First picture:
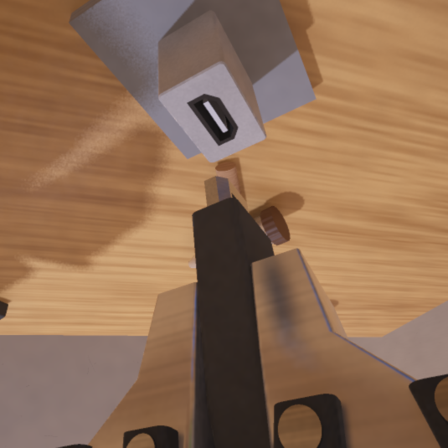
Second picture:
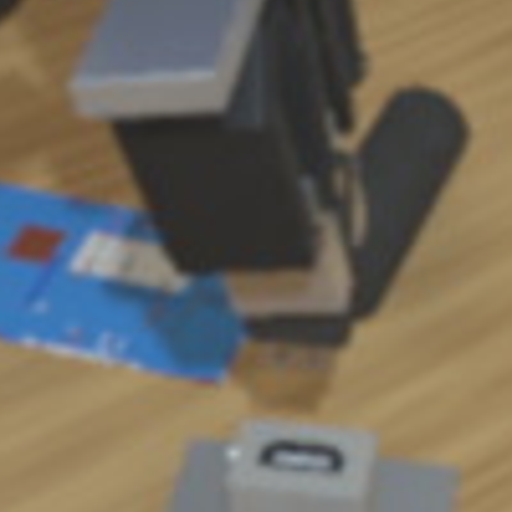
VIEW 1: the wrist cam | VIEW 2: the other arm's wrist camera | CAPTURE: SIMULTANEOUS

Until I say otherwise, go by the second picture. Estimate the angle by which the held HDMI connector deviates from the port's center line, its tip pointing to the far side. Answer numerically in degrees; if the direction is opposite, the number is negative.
0

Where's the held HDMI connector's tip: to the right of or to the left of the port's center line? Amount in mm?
0 mm

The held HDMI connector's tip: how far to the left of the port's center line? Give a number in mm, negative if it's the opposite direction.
0

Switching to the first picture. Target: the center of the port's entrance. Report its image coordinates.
(216, 119)

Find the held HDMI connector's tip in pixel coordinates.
(228, 193)

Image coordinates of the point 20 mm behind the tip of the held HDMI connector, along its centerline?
(241, 275)

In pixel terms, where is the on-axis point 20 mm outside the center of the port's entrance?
(225, 175)

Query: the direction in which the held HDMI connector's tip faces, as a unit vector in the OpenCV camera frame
[-0.10, -0.79, 0.61]

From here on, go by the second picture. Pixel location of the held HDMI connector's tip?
(300, 364)

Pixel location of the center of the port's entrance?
(302, 456)

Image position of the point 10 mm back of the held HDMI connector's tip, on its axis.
(299, 325)

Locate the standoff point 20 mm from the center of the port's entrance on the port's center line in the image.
(301, 385)

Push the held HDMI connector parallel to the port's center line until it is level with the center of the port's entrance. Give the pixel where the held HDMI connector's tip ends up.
(302, 456)

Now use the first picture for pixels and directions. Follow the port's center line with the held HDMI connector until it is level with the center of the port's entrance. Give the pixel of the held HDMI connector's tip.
(216, 119)
